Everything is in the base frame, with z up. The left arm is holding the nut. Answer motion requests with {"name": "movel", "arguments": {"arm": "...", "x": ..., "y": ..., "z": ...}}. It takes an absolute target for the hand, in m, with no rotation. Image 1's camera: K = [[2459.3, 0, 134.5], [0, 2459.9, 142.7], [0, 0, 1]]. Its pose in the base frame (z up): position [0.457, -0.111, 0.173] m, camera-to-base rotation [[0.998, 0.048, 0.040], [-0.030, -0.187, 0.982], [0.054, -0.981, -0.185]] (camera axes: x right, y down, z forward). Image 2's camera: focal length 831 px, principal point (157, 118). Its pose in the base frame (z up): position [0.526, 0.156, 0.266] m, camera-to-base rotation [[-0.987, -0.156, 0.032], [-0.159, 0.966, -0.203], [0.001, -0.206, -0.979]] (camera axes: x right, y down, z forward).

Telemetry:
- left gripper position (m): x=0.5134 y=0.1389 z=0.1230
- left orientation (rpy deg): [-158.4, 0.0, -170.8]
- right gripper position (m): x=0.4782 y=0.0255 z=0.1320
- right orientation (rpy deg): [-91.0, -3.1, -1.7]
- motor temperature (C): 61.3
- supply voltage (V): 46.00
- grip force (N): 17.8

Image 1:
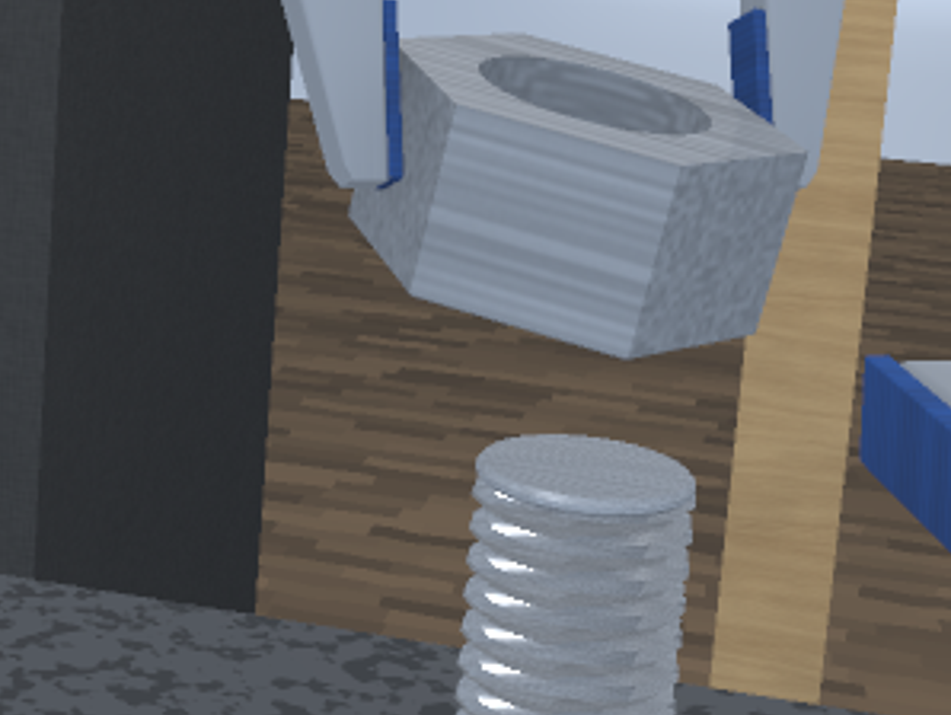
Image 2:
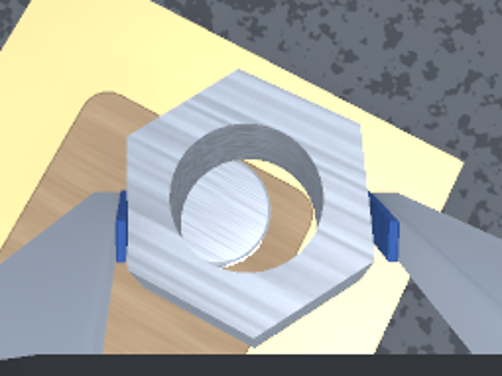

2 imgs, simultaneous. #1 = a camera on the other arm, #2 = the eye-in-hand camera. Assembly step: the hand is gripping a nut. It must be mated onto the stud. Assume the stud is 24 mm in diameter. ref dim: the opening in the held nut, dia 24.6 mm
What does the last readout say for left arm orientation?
[-158.4, 0.0, -170.8]

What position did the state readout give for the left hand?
x=0.5134 y=0.1389 z=0.1230

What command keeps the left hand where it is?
{"name": "movel", "arguments": {"arm": "left", "x": 0.5134, "y": 0.1389, "z": 0.1230}}

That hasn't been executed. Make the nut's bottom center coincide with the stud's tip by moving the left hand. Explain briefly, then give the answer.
Now at x=0.5134 y=0.1389 z=0.1230
Move by x=0.0051 y=-0.0038 z=-0.0196
x: 0.5134 + 0.0051 = 0.5185
y: 0.1389 - 0.0038 = 0.1351
z: 0.1230 - 0.0196 = 0.1034
So: {"name": "movel", "arguments": {"arm": "left", "x": 0.5185, "y": 0.1351, "z": 0.1034}}
